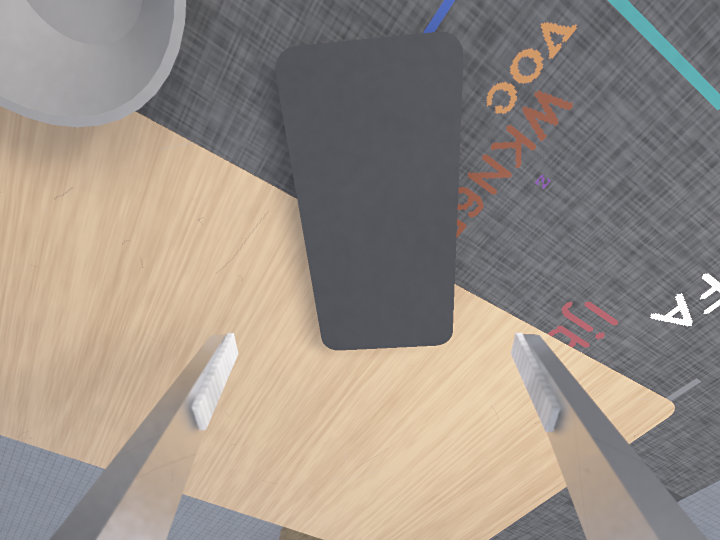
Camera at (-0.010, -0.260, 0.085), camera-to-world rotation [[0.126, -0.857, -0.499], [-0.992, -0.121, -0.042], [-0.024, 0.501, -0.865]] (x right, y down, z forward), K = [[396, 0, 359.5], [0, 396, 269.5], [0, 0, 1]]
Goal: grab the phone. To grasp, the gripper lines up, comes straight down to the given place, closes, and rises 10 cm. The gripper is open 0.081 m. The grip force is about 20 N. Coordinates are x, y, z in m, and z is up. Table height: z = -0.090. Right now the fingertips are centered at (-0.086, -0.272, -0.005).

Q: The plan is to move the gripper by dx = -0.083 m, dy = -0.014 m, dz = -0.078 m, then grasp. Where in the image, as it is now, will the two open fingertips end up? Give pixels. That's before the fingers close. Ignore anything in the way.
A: (305, 367) and (448, 367)

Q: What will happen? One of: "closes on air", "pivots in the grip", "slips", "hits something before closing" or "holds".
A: closes on air

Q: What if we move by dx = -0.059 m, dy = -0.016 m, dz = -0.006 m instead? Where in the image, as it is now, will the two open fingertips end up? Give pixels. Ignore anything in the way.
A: (287, 453) and (499, 455)

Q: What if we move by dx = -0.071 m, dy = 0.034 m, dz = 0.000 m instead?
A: (152, 475) and (363, 477)

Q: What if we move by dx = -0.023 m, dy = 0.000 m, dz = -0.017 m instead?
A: (251, 362) and (477, 362)
